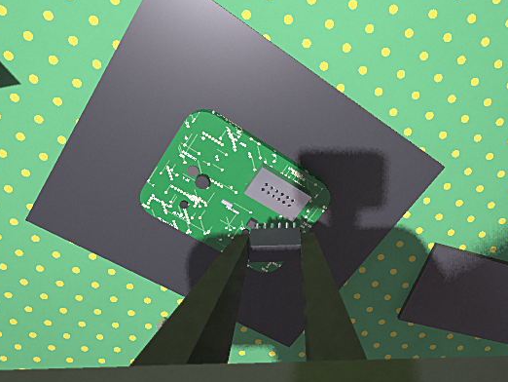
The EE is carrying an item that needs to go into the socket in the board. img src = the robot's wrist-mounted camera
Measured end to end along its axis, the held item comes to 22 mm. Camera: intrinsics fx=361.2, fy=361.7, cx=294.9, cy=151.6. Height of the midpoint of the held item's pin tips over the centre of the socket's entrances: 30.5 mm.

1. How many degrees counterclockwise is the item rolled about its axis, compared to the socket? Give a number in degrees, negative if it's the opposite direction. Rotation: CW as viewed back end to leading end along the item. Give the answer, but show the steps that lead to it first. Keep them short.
Across its leading end, its midline runs from [257, 227] to [294, 227]
Matched to the socket, that would run from [260, 218] to [291, 236]
So it's rolled about 36° counterclockwise
Final answer: 36

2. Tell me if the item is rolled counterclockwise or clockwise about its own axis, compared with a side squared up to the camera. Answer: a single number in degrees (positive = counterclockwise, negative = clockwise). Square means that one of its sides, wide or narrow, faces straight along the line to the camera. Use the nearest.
6

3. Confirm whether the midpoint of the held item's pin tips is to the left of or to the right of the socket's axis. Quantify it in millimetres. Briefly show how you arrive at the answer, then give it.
Leading end at [276, 227], socket at [278, 195]
Gap along the axis ≈ 30.5 mm
Pushed straight in, it lands at [275, 198]
Its miss has a component of 2.5 px left
Scale that way ≈ 1.81 px/mm
Offset = 2.5 / 1.81 = 1.4 mm
Final answer: Left, 1.4 mm

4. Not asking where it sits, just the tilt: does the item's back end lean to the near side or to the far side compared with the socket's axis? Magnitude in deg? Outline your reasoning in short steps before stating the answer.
If it were straight, the item would be seen about 31° from end-on
It's seen about 30° from end-on
Its back end leans 31 - 30 = 1° to the near side, so its leading end points to the far side
Final answer: Near side, 1 degree

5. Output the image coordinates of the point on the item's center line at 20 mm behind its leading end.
[274, 251]

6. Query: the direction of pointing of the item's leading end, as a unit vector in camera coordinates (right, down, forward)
[-0.01, -0.30, 0.95]

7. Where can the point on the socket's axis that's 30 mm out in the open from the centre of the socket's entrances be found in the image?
[279, 223]

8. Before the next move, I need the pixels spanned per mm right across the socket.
1.8

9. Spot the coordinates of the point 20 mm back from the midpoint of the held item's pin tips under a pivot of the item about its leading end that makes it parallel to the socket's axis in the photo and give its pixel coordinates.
[276, 252]
